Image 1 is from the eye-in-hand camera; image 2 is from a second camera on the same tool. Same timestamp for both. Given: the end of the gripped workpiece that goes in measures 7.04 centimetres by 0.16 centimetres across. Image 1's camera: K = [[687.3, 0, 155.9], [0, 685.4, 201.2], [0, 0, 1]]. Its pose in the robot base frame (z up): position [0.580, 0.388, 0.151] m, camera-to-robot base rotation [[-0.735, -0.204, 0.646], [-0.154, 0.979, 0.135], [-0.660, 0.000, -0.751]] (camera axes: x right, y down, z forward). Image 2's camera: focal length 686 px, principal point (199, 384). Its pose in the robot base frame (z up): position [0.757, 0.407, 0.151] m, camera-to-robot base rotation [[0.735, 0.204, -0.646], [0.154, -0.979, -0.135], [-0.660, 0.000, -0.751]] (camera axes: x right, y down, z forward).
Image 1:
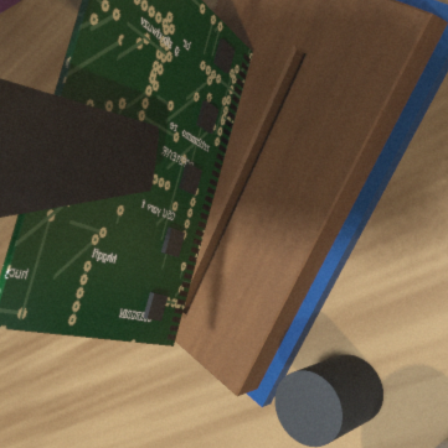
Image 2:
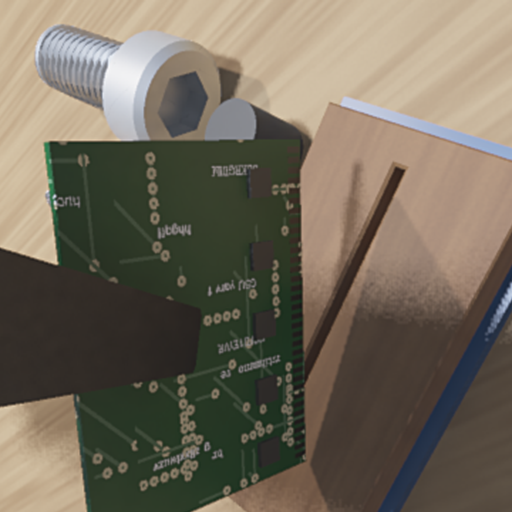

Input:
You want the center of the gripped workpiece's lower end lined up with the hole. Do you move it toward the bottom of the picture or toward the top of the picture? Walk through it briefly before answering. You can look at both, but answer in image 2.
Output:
Leading end at (301, 310), hole at (328, 319)
Gap along the axis ≈ 10.6 mm
Pushed straight in, it lands at (326, 314)
Its miss has a component of 5.3 px toward the top of the picture
Scale that way ≈ 4.39 px/mm
Offset = 5.3 / 4.39 = 1.2 mm
=> down

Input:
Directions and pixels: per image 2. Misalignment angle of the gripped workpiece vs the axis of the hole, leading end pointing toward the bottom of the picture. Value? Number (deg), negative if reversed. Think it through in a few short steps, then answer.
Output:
Leading end at (301, 310)
20 mm back along its center line: (234, 326)
If it were straight, that would be at (245, 302)
The difference has a component of 25.5 px toward the bottom of the picture
At about 5.08 px/mm, that's 25.5 / 5.08 = 5.0 mm
Its tail end leans asin(5.0 / 20) = 14° that way, so its leading end points toward the top of the picture
=> -14

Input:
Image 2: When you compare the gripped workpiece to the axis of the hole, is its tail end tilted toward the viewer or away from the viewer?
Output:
away

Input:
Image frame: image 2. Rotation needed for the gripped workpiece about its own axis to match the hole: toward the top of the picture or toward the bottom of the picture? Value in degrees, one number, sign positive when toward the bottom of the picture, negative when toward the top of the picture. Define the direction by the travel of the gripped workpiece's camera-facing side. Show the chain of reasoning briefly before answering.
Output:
Across its leading end, its midline runs from (297, 146) to (303, 454)
Matched to the hole, that would run from (343, 152) to (267, 435)
So it's rolled about 20° toward the top of the picture
=> 20

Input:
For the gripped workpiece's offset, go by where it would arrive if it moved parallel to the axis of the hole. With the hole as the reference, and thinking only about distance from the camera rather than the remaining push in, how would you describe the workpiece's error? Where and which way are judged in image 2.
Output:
Further from the camera than the target

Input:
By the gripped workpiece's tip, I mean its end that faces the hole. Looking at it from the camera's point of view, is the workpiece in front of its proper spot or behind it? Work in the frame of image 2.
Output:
behind
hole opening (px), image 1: (236, 190)
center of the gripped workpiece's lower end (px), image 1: (211, 195)
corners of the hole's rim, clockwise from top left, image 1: (294, 50), (303, 54), (185, 314), (177, 308)
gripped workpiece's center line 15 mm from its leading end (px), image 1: (179, 179)
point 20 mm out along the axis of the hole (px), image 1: (184, 189)
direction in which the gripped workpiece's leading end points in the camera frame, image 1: [0.51, 0.23, 0.83]
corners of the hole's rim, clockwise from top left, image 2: (393, 166), (403, 170), (271, 453), (263, 447)
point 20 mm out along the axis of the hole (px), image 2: (278, 312)
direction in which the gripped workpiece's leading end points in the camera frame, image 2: [0.76, -0.23, 0.62]
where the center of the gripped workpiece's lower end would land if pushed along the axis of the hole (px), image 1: (237, 196)

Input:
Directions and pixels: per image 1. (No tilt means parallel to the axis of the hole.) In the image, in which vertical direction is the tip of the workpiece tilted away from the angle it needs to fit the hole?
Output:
Down

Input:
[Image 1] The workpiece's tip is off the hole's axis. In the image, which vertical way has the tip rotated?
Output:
Down
